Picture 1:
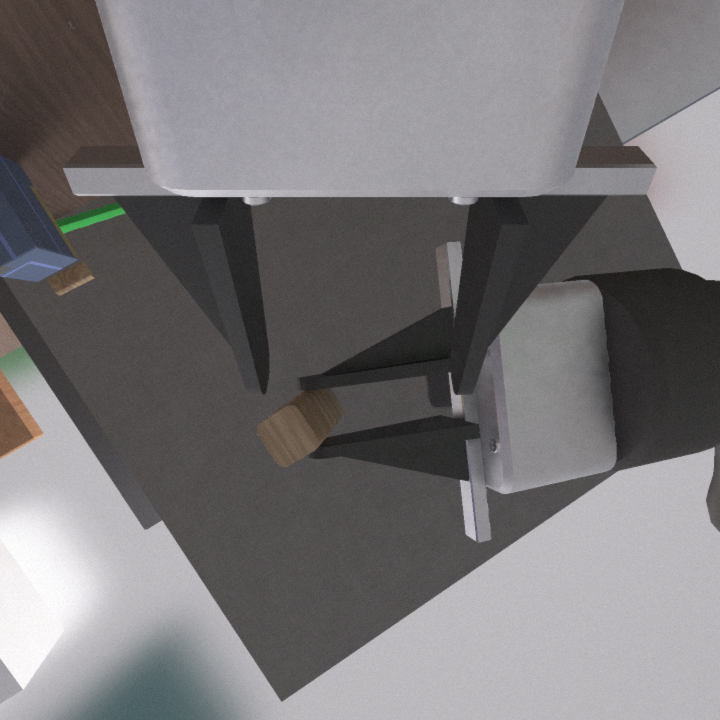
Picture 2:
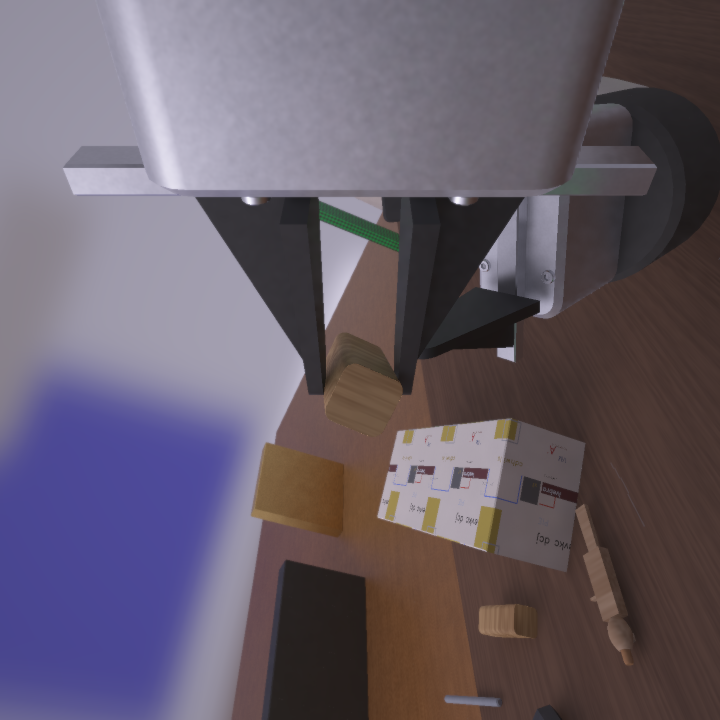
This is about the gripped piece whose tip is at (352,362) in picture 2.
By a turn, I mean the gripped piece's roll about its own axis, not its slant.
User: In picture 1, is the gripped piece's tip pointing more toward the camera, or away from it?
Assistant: toward
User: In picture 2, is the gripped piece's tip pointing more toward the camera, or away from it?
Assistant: away
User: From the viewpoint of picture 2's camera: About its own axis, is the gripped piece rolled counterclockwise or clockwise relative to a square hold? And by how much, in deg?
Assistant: clockwise, 26°
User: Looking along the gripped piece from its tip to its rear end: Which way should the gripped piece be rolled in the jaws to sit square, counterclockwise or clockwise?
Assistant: clockwise
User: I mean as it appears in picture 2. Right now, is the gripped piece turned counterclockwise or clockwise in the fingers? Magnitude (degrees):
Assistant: clockwise, 26°
